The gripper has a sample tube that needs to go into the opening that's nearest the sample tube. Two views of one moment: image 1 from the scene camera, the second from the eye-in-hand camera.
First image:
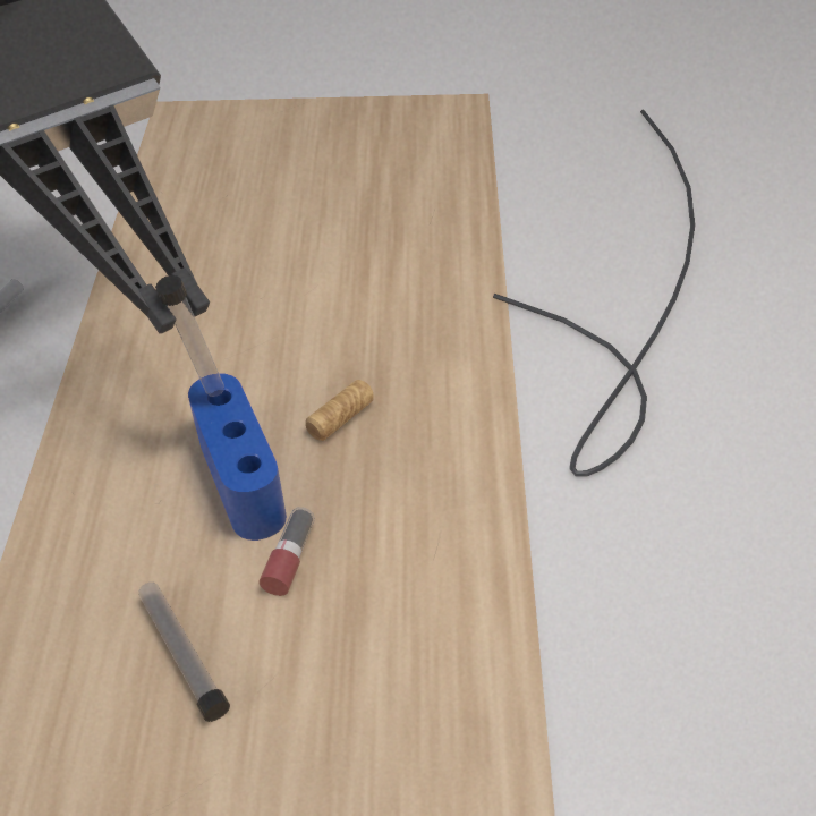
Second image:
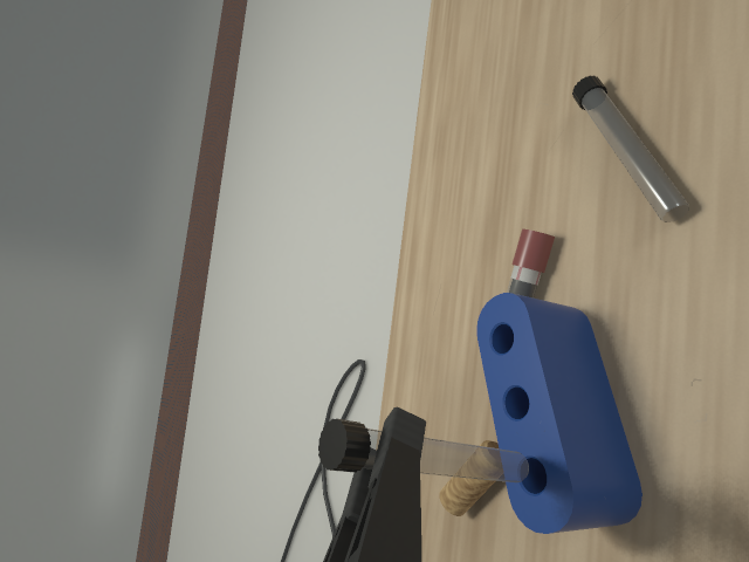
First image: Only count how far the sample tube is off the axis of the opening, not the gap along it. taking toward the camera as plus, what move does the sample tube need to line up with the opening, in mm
-2 mm
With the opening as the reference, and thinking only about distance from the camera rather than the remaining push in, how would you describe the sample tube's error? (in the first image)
Closer to the camera than the target
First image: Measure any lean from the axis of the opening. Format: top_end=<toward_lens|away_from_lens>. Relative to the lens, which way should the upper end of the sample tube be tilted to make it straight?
top_end=away_from_lens
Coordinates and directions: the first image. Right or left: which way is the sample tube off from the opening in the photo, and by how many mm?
Left, 1 mm
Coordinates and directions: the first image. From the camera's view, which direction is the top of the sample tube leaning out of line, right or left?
Left
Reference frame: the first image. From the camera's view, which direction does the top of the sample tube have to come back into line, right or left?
Right
